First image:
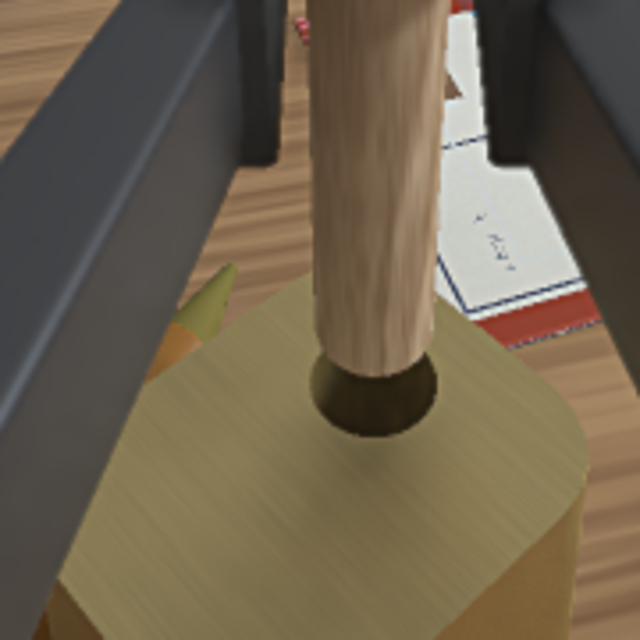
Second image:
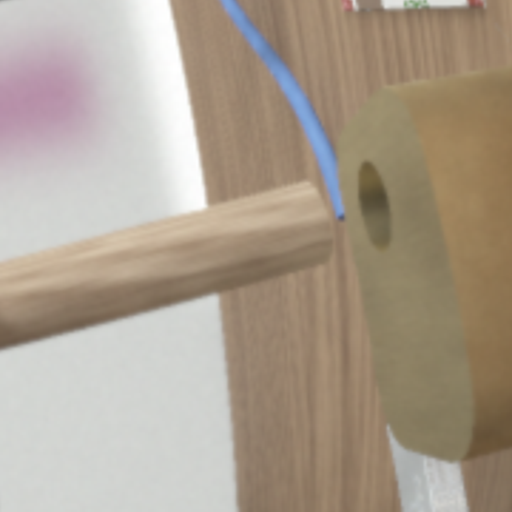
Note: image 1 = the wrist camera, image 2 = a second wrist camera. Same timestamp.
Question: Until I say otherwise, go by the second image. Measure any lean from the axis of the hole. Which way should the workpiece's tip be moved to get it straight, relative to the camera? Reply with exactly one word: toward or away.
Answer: toward

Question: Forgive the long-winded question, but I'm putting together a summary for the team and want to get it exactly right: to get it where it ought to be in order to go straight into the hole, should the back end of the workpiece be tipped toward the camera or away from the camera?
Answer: Away

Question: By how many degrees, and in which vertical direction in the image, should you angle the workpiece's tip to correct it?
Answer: 4° down

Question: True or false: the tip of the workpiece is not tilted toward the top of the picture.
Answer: False

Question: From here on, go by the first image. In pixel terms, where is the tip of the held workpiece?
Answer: (374,322)

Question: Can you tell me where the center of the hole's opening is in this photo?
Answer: (373,381)

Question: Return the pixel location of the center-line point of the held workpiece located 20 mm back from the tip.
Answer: (375,202)

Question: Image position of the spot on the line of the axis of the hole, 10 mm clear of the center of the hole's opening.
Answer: (373,319)

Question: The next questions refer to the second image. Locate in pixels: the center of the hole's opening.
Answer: (374,206)

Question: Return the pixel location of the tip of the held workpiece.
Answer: (314,222)

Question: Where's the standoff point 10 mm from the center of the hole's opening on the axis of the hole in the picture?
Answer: (316,218)

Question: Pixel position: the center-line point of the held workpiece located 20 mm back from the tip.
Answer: (196,254)

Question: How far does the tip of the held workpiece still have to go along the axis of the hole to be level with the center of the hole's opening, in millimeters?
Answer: 10.6 mm

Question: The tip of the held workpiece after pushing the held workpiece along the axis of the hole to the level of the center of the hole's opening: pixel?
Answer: (376,209)

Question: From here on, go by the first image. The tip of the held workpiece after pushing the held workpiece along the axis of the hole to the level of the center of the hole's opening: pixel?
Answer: (373,388)
